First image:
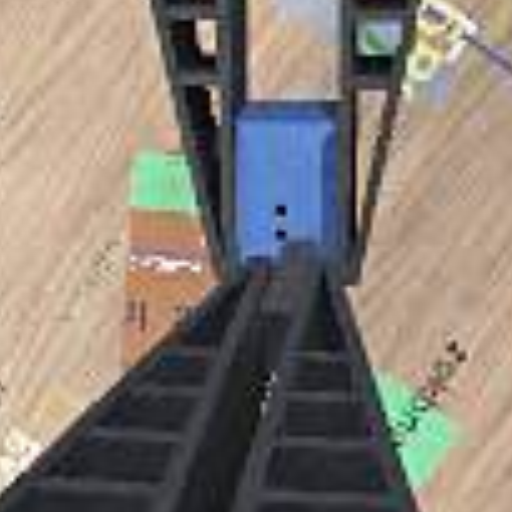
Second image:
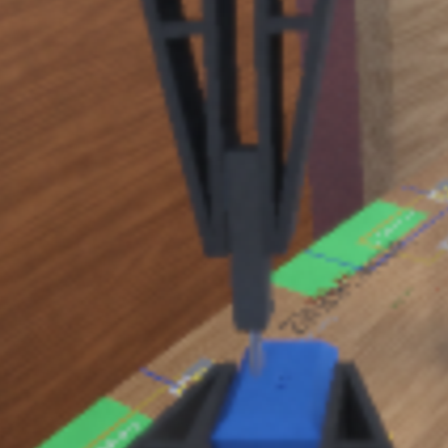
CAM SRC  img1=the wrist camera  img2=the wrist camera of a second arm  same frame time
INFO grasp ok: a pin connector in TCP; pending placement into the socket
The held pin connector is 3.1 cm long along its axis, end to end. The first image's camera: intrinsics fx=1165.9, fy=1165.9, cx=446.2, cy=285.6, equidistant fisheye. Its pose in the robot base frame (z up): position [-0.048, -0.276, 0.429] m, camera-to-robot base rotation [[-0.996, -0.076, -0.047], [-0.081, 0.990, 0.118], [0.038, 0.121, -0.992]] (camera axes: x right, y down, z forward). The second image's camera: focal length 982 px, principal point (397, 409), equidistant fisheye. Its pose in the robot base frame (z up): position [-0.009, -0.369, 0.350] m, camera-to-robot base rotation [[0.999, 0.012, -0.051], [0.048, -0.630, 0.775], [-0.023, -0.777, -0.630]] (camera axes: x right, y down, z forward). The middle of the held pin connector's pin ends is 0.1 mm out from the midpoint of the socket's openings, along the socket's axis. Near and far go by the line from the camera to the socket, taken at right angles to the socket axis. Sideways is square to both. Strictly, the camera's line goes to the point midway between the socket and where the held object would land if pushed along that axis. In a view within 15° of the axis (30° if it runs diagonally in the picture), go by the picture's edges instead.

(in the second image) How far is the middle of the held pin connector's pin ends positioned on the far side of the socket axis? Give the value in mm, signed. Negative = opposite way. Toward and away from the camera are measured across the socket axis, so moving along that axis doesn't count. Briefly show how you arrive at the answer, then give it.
The second image: tip at (257, 370), socket at (281, 381)
The first image: tip at (308, 248), socket at (281, 223)
Let g be the gap along the axis, d the offset away from the second image's camera, and s the offset to the right in the second image
s ≈ -3.2 mm
In the second image it looks 1.6 mm out along the axis: 0.93 g + 0.38 d = 1.6
In the first image it looks 1.9 mm out along the axis: 0.34 g + 0.82 d + 0.46 s = 1.9
Solving: g = 0.0 mm, d = 4.1 mm
So: 4.1
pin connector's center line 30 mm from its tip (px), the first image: (281, 337)
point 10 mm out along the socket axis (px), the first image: (271, 247)
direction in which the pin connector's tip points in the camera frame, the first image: [-0.01, -0.37, 0.93]
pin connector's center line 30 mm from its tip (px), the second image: (247, 157)
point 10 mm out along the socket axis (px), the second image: (278, 311)
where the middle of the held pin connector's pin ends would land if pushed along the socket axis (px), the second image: (257, 371)
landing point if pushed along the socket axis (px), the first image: (308, 247)
